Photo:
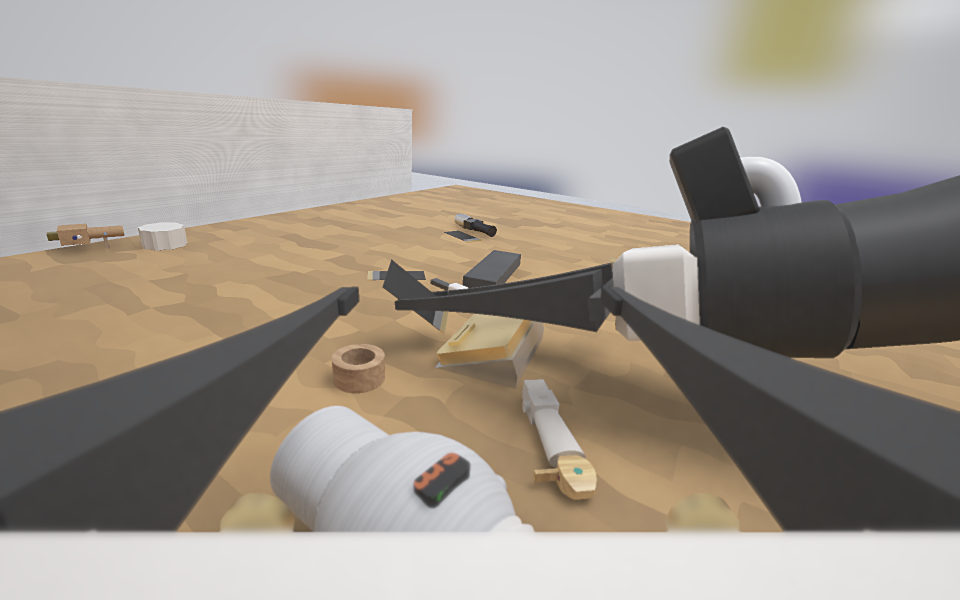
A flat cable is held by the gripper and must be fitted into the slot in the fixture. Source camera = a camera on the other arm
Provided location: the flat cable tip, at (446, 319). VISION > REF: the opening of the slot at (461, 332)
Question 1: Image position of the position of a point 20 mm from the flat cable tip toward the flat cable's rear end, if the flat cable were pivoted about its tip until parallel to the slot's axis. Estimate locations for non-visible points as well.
(436, 289)
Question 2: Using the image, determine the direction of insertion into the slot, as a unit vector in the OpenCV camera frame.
[0.27, 0.93, 0.25]
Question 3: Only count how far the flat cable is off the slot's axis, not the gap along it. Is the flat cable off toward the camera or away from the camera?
away from the camera
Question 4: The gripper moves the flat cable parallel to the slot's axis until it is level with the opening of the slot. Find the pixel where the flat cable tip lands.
(450, 331)
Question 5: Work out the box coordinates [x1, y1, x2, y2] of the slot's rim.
[453, 325, 469, 340]
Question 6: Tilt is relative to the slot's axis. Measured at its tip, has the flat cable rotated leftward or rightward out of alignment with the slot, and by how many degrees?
Rightward, 28°
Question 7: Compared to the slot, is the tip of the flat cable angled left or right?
Right.
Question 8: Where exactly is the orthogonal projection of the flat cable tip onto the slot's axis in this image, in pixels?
(457, 319)
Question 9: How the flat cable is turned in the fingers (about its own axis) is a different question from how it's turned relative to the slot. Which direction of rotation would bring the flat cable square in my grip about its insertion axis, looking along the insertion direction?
Counterclockwise
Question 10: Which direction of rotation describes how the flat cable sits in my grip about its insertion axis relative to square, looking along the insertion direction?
Clockwise
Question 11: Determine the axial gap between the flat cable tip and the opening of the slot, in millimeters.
8.2
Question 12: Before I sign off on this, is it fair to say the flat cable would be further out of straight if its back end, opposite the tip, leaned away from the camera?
No
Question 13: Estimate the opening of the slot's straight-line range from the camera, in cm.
26.6 cm
